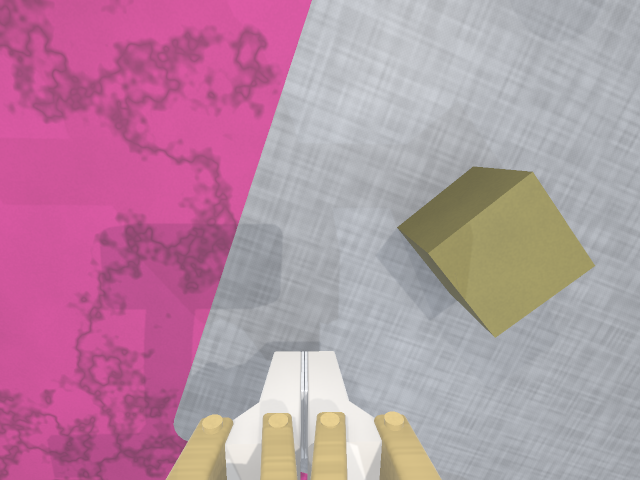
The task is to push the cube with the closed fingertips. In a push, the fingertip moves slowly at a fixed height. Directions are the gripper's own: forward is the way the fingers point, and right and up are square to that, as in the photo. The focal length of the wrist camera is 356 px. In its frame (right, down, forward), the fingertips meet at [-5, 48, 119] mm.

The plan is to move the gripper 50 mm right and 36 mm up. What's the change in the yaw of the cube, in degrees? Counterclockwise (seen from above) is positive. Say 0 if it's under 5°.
22

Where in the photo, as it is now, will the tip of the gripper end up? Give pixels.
[463, 280]

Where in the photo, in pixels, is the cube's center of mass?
[483, 244]

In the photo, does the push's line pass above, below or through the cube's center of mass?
Below it
